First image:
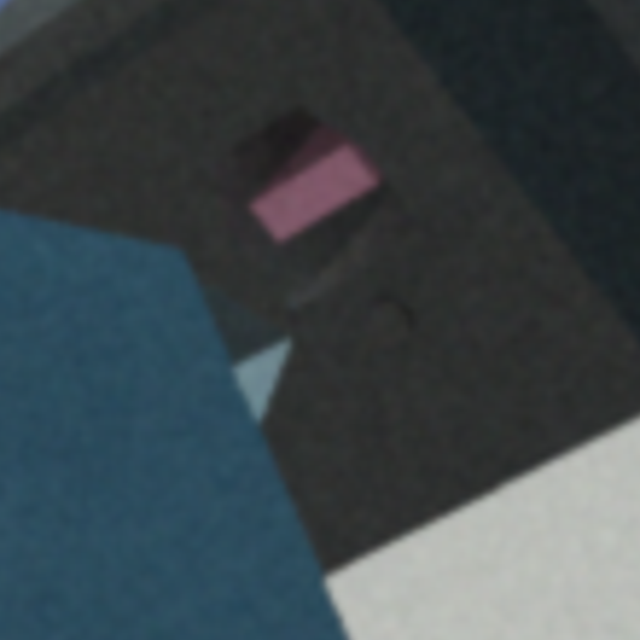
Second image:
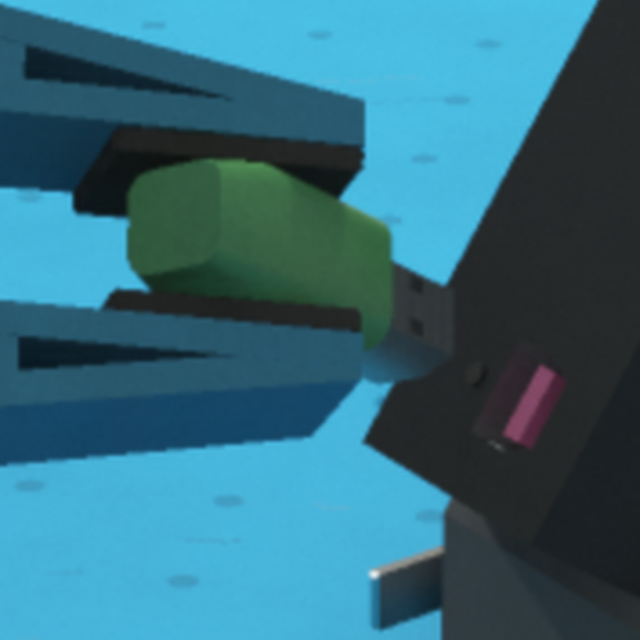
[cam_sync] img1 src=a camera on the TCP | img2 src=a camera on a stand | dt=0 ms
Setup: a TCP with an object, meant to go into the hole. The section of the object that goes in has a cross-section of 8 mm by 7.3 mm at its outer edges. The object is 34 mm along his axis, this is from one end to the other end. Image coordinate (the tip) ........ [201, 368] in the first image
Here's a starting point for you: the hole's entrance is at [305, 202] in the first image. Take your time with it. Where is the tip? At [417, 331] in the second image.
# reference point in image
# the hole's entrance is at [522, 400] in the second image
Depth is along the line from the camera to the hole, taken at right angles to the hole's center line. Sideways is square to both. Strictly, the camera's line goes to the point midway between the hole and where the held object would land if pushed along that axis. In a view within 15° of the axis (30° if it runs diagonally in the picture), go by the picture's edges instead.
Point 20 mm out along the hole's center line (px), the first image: [111, 425]
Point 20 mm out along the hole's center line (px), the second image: [350, 313]
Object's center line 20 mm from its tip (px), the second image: [279, 267]
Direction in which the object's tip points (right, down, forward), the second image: [0.61, 0.15, 0.78]
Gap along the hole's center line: 1.2 cm
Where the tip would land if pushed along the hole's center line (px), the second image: [517, 382]
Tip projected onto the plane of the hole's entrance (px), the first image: [310, 240]
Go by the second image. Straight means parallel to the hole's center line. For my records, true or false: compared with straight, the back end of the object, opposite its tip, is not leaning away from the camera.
True
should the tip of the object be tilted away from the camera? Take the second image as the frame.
no
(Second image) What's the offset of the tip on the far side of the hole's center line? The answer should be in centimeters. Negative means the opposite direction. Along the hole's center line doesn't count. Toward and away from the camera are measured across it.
0.2
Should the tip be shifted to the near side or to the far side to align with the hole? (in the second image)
Near side
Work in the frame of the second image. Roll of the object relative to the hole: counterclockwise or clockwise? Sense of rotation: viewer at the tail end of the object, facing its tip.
Counterclockwise
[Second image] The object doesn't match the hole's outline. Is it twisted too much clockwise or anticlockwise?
anticlockwise
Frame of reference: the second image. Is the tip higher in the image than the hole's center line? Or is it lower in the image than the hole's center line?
Higher
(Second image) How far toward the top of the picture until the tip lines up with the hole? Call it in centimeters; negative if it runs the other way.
-0.1
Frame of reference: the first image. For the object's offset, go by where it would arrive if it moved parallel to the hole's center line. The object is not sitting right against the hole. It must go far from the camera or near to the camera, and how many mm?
Near to the camera, by 1 mm.
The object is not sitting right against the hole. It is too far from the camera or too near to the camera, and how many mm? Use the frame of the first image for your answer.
Too far from the camera, by 1 mm.
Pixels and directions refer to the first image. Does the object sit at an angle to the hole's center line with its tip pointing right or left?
Right
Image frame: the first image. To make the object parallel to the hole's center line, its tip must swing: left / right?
Left
